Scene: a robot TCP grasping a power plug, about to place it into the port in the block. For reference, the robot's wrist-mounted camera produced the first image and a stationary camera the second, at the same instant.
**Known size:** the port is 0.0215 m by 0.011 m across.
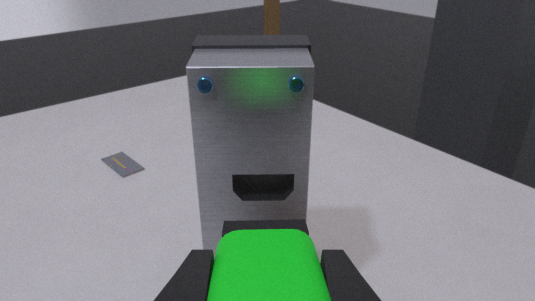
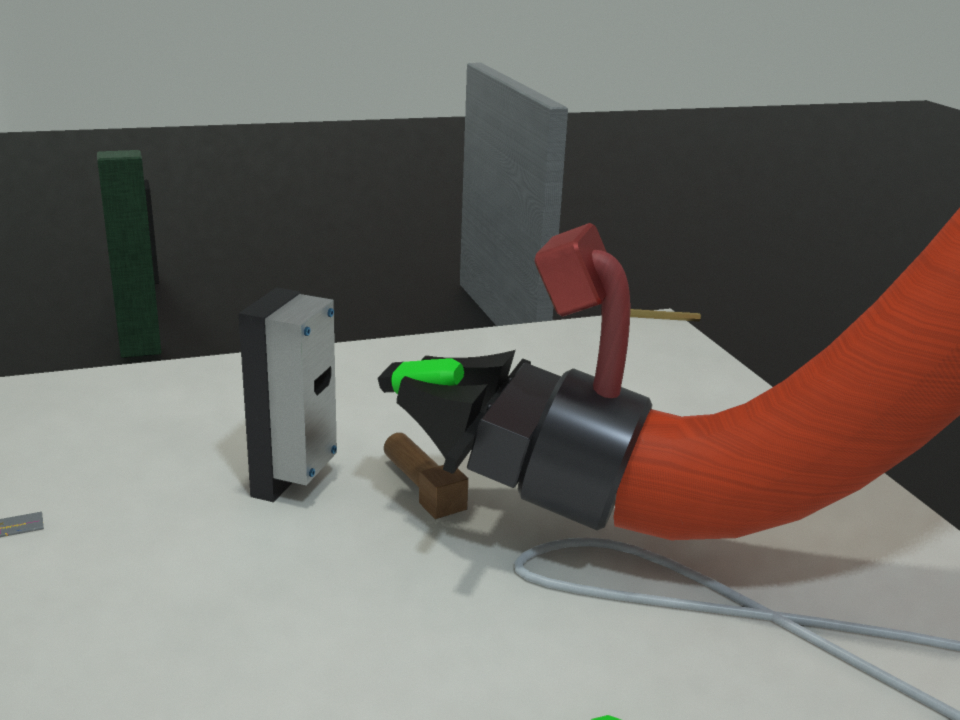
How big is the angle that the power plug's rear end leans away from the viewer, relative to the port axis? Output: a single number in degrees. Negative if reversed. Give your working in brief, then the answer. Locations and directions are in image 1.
If it were straight, the power plug would be seen about 40° from end-on
It's seen about 25° from end-on
Its rear end leans 40 - 25 = 15° toward the viewer, so its tip points away from the viewer
Answer: -15
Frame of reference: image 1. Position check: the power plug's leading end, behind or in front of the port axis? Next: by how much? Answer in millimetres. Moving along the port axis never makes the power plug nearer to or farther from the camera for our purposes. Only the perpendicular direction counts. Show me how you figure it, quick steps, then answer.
Image 1: tip at [264, 238], port at [263, 187]
Image 2: tip at [386, 378], port at [322, 381]
Let g be the gap along the axis, d the offset away from image 1's camera, and s the offset to the right in image 1
s ≈ 0.2 mm
In image 1 it looks 13.1 mm out along the axis: 0.54 g + 0.84 d = 13.1
In image 2 it looks 33.4 mm out along the axis: 0.91 g + 0.2 d + 0.36 s = 33.4
Solving: g = 38.7 mm, d = -9.3 mm
Answer: in front, 9.3 mm
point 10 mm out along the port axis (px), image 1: [263, 204]
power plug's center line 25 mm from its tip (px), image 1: [267, 291]
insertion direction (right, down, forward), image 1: [-0.02, -0.47, 0.88]
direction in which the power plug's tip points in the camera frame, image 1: [-0.03, -0.24, 0.97]
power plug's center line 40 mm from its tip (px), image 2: [454, 374]
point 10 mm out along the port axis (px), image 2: [339, 385]
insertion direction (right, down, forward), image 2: [-0.95, -0.17, 0.27]
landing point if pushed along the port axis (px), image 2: [322, 366]
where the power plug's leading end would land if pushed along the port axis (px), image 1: [263, 164]
